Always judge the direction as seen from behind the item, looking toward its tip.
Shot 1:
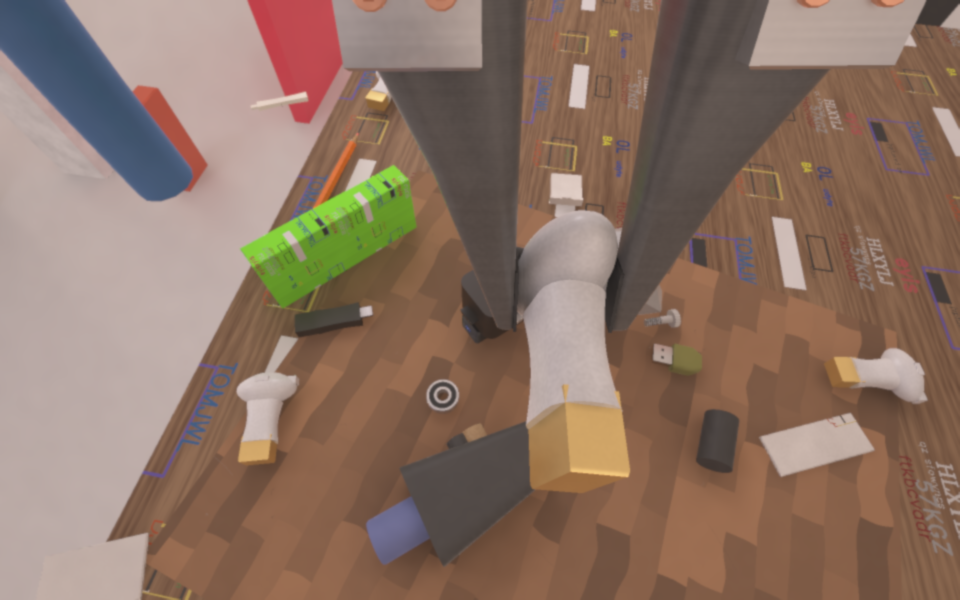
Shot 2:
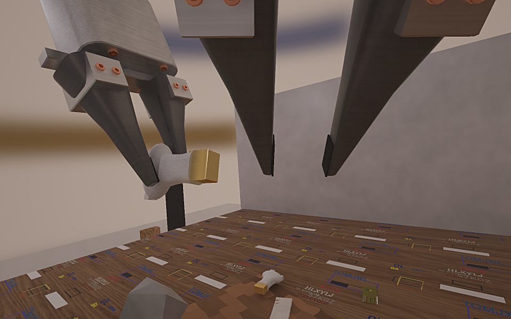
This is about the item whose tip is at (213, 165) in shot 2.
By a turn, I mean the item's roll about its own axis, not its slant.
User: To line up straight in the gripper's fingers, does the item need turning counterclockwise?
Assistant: No
